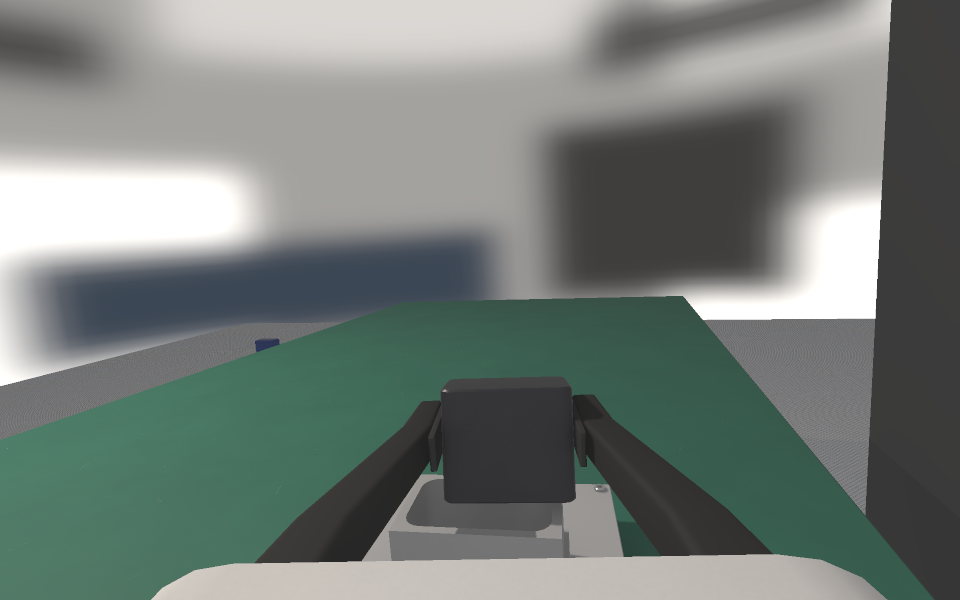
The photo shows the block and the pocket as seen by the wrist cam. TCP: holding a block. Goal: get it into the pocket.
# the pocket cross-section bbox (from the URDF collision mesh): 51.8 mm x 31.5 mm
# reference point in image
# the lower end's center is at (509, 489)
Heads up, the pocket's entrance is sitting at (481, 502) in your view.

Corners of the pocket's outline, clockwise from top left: (426, 478), (553, 481), (551, 532), (400, 525)
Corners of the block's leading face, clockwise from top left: (453, 477), (566, 476), (575, 502), (444, 503)
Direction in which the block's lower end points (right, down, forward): [0.04, 1.00, -0.01]
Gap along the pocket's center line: 2.4 mm
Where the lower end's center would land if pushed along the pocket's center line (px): (509, 495)
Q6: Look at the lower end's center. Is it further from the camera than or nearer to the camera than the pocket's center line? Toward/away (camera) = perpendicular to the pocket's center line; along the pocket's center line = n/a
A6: Further
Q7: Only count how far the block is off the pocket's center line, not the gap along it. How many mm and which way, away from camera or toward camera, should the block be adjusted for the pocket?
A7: 3.6 mm toward the camera.
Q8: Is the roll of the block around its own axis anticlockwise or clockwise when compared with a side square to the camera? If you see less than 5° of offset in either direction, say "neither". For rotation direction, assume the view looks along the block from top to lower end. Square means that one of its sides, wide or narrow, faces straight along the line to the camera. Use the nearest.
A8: neither
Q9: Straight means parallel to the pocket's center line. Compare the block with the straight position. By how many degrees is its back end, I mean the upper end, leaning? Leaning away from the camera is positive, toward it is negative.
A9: +9°
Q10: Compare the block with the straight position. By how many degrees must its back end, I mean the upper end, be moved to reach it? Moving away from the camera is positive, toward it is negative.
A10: -9°
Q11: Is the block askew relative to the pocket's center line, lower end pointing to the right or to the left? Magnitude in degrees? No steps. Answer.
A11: Left, 2°
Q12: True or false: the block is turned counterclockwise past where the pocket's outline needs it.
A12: True
